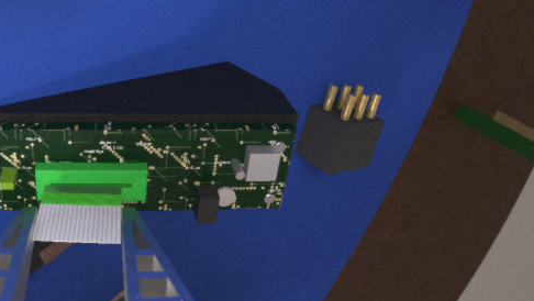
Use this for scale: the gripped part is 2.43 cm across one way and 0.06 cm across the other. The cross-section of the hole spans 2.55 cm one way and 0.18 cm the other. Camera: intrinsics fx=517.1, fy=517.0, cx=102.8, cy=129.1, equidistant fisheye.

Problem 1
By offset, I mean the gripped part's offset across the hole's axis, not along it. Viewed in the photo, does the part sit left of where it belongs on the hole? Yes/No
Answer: Yes
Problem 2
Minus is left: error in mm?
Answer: -2.6 mm
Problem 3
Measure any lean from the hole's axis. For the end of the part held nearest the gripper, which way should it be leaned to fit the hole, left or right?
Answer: right
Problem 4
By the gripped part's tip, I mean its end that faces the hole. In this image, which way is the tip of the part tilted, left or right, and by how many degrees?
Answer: Right, 2 degrees
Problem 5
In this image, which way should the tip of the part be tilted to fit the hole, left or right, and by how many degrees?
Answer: Left, 2 degrees
